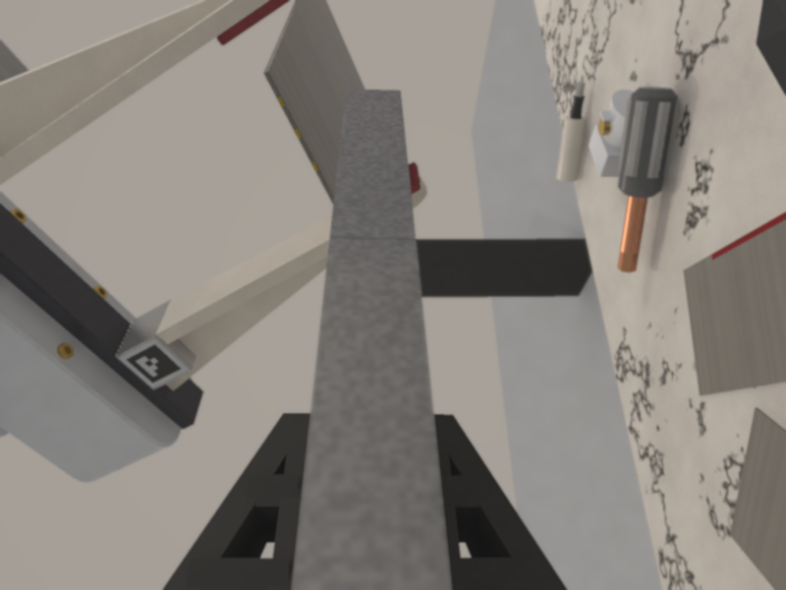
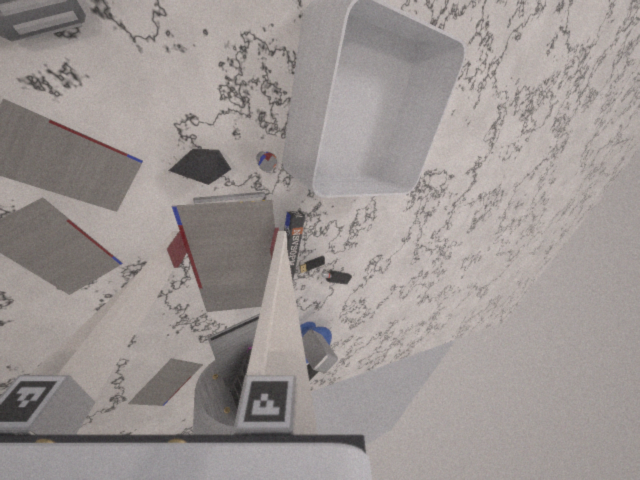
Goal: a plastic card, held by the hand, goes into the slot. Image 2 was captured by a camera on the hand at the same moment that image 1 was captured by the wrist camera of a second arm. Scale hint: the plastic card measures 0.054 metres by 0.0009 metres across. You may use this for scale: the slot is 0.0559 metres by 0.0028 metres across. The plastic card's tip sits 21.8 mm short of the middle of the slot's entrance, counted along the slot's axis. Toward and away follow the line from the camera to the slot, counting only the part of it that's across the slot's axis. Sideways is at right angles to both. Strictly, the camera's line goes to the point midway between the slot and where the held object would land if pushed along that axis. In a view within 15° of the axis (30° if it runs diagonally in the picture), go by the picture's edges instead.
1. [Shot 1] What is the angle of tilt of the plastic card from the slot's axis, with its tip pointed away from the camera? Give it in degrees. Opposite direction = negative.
+0.4

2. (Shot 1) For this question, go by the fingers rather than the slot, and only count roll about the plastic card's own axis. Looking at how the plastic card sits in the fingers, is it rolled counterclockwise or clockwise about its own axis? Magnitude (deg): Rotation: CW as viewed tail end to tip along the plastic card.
8.2 degrees counterclockwise

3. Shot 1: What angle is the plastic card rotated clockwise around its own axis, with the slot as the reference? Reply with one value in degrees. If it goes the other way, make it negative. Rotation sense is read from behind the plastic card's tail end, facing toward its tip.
+24.3

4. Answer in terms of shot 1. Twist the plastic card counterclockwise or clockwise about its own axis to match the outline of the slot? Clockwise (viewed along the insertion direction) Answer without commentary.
Counterclockwise

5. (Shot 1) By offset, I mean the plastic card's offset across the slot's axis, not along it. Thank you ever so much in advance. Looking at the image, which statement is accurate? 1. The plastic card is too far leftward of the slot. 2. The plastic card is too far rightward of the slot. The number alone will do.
1

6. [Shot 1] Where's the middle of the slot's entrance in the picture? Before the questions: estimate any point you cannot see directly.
(369, 286)

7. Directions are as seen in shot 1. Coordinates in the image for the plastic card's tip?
(340, 214)

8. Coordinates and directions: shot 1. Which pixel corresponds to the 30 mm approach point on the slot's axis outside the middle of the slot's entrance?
(370, 194)

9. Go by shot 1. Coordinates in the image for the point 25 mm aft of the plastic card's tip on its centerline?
(345, 154)

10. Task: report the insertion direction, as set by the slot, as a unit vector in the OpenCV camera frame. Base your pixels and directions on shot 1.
[0.02, 0.59, -0.81]

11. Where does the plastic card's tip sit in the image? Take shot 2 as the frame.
(245, 308)

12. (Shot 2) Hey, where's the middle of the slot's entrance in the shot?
(246, 322)

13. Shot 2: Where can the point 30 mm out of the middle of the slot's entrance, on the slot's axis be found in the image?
(240, 295)

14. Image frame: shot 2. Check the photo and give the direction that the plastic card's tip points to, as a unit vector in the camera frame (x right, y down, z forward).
[-0.01, 0.81, 0.58]

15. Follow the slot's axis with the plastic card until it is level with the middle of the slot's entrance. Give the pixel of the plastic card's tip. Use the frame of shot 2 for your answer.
(249, 327)

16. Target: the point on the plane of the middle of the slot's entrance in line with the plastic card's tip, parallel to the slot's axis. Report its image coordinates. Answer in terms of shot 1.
(334, 285)

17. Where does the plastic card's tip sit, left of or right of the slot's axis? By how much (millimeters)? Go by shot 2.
1 mm right

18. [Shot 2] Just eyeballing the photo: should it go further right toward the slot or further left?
It should go further left.
